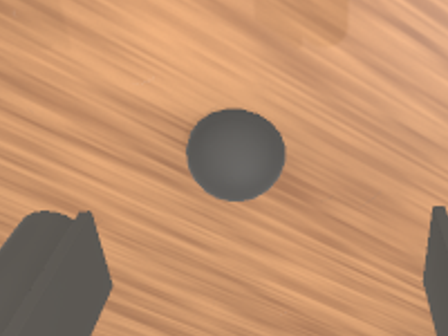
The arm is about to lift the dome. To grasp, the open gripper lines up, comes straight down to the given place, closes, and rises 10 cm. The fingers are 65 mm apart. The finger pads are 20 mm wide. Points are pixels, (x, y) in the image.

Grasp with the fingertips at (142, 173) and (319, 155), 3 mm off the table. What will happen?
It's held firmly, and lifts cleanly.
